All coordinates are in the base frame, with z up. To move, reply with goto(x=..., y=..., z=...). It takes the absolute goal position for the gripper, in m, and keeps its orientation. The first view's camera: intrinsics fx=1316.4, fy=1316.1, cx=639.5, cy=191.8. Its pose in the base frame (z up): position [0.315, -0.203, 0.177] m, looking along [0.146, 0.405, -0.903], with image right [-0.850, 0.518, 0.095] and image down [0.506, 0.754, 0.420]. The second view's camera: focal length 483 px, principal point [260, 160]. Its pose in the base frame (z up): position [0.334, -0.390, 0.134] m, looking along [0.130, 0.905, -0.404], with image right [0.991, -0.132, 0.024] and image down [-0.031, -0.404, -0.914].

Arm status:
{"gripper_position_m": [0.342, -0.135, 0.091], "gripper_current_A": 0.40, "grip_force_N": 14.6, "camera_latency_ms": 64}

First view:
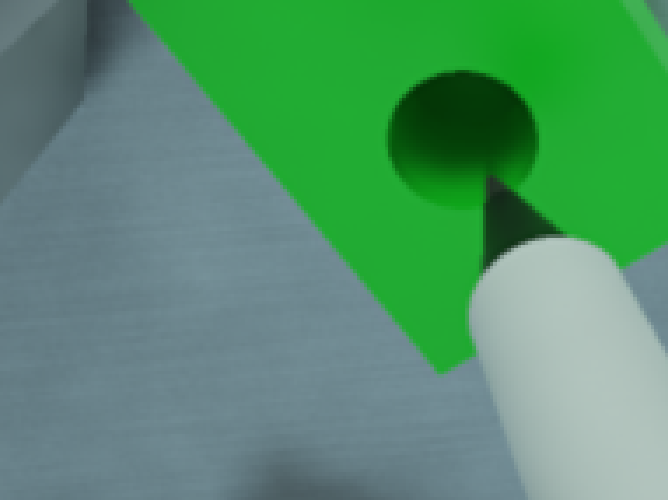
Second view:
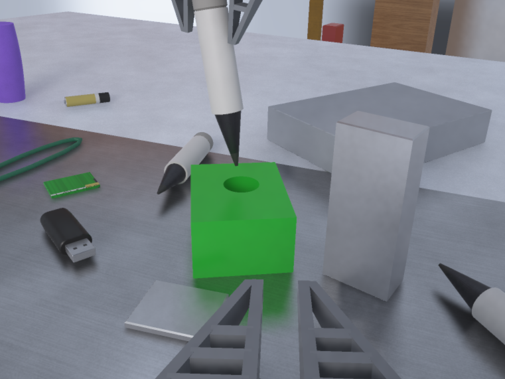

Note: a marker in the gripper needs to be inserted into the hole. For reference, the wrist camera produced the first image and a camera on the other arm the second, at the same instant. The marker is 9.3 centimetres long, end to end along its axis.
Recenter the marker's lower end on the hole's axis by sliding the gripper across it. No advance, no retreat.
goto(x=0.344, y=-0.138, z=0.091)

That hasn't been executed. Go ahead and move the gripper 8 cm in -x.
goto(x=0.262, y=-0.135, z=0.091)
